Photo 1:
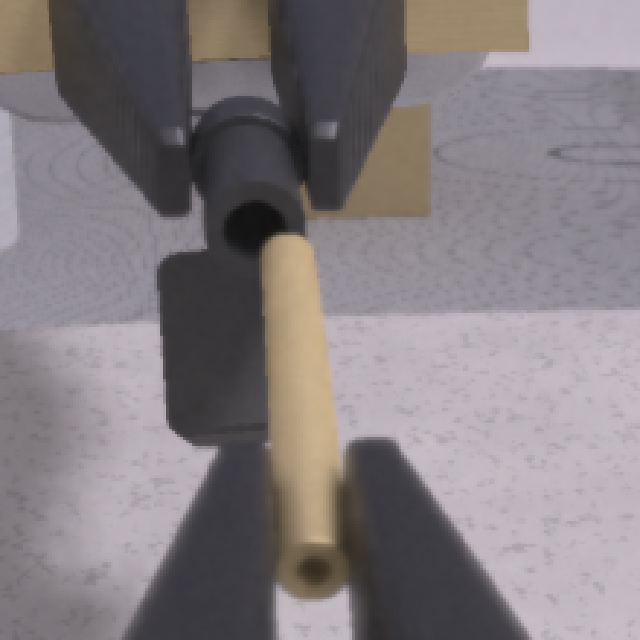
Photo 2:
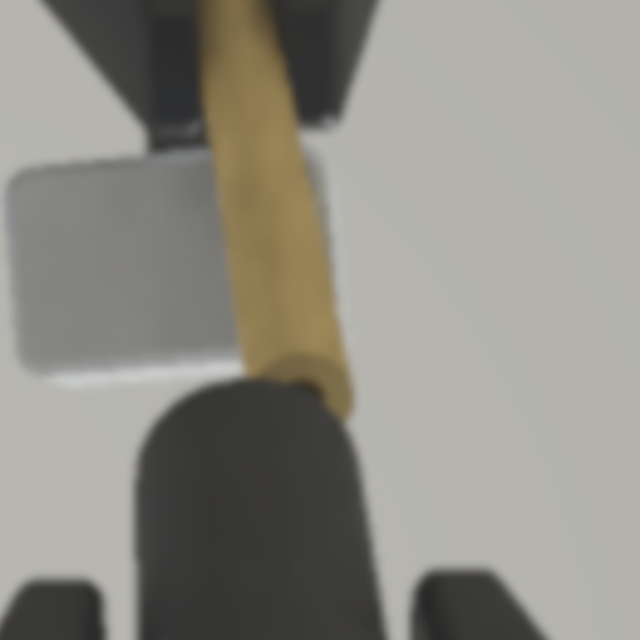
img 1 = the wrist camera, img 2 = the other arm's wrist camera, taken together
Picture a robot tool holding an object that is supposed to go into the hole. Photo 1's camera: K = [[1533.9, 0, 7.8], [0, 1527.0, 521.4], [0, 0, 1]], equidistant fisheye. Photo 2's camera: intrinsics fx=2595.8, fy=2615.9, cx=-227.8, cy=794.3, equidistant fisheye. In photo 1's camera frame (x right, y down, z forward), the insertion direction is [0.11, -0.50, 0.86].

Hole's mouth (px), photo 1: [255, 230]
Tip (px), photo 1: [287, 258]
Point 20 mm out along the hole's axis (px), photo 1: [262, 290]
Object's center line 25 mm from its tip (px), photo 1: [296, 355]
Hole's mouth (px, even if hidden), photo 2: [247, 480]
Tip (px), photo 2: [301, 400]
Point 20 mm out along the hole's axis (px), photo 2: [234, 328]
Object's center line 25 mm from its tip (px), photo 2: [269, 216]
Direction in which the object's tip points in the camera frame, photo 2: [-0.09, 0.61, -0.79]
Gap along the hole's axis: 8.0 mm
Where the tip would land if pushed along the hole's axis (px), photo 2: [309, 465]
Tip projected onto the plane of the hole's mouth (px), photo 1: [284, 236]
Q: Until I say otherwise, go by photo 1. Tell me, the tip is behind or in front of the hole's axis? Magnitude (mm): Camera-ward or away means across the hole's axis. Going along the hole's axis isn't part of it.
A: 1.2 mm behind
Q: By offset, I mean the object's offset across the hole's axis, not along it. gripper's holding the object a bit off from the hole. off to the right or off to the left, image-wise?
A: to the right
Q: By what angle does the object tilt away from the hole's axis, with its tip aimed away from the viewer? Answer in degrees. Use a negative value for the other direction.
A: -3
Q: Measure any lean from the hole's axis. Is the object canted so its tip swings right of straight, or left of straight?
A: Right
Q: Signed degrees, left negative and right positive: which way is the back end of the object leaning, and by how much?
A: -2°
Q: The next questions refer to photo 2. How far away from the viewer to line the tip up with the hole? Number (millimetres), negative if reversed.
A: 0.5
